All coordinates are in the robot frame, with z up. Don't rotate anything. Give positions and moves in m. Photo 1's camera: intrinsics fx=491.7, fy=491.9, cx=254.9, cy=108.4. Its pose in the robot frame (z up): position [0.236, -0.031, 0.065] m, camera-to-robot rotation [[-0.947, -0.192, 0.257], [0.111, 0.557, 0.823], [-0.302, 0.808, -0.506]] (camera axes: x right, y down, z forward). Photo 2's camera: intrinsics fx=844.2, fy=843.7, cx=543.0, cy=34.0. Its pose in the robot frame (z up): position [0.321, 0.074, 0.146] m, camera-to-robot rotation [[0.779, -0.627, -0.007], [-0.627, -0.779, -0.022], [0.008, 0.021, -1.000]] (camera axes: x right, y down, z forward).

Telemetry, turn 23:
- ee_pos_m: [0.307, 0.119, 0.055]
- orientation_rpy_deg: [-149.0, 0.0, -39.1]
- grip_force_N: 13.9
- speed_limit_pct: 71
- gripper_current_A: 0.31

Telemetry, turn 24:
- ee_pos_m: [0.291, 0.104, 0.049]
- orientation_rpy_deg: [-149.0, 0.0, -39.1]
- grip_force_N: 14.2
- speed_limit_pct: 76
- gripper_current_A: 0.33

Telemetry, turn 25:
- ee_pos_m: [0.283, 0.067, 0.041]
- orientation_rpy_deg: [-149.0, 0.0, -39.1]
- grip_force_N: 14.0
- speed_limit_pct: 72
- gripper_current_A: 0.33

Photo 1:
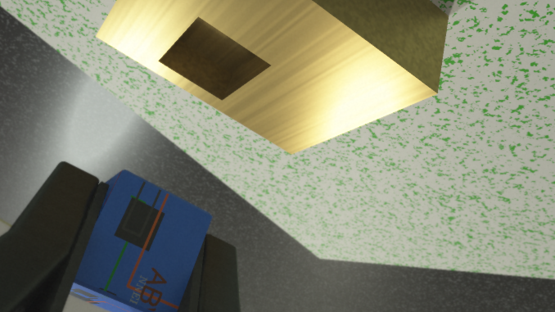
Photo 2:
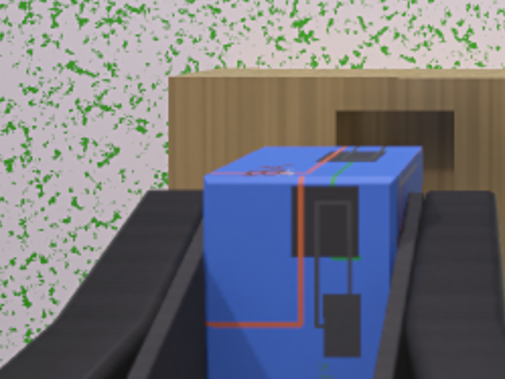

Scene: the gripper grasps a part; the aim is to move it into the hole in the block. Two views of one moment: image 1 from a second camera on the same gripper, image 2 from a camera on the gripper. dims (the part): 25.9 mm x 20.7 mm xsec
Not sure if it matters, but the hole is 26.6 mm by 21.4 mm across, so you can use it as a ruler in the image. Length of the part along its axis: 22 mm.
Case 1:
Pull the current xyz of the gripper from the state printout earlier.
[0.283, 0.067, 0.041]
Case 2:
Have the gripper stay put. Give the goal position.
[0.283, 0.067, 0.041]
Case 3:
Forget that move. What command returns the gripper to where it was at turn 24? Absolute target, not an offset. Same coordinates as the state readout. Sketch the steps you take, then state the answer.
Now at [0.283, 0.067, 0.041]
Move by [0.008, 0.037, 0.008]
x: 0.283 + 0.008 = 0.291
y: 0.067 + 0.037 = 0.104
z: 0.041 + 0.008 = 0.049
Answer: [0.291, 0.104, 0.049]
